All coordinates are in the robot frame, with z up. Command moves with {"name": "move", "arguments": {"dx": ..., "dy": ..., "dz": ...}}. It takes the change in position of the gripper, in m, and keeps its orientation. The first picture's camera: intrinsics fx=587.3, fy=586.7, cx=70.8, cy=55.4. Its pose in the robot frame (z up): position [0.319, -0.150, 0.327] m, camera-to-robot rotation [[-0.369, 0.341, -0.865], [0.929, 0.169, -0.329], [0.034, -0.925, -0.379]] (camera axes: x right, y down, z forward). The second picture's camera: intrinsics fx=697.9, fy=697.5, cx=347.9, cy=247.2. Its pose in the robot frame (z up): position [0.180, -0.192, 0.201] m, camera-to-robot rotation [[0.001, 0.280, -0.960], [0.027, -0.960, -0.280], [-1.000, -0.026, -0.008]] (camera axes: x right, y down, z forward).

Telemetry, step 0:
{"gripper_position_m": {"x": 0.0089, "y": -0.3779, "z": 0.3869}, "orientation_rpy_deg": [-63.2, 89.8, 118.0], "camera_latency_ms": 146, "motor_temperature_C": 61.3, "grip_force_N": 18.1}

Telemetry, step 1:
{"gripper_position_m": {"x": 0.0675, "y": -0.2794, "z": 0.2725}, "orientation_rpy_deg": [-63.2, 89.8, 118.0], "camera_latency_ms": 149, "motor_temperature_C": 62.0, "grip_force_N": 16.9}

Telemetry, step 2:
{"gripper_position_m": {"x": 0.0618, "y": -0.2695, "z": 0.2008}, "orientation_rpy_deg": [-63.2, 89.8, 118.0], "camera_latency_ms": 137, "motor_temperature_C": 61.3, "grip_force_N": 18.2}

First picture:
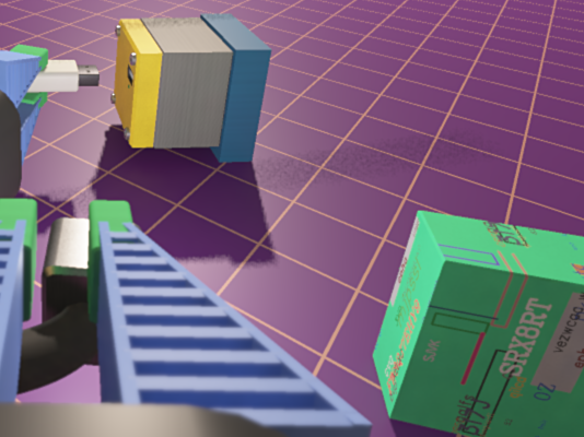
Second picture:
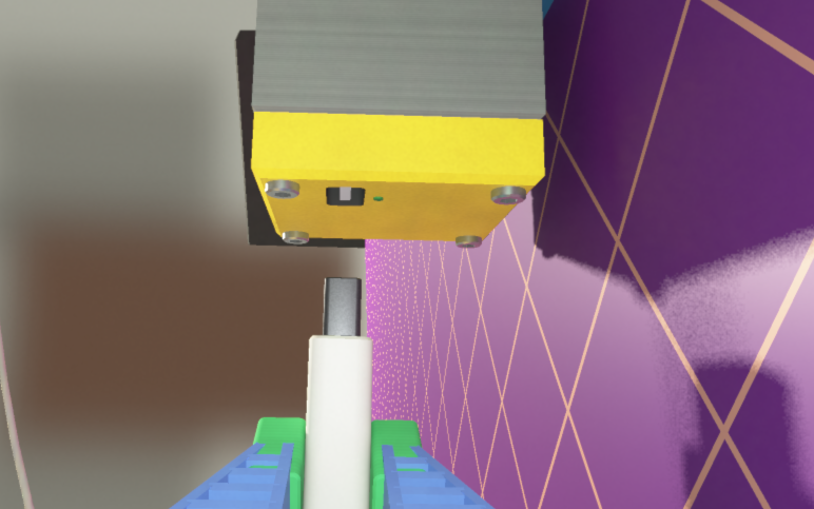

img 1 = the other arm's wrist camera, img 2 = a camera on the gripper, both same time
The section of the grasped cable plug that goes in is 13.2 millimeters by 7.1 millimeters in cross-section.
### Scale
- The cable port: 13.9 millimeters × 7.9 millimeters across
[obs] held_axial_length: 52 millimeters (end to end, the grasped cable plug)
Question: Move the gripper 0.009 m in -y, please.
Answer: {"name": "move", "arguments": {"dx": 0.0000, "dy": -0.0090, "dz": 0.0000}}

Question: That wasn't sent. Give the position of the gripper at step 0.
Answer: {"x": 0.0089, "y": -0.3779, "z": 0.3869}

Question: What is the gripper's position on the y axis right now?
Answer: -0.2695 m

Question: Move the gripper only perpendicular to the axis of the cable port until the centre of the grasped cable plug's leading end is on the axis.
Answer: {"name": "move", "arguments": {"dx": 0.0001, "dy": 0.0001, "dz": 0.0000}}

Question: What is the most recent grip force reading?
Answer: 18.2 N
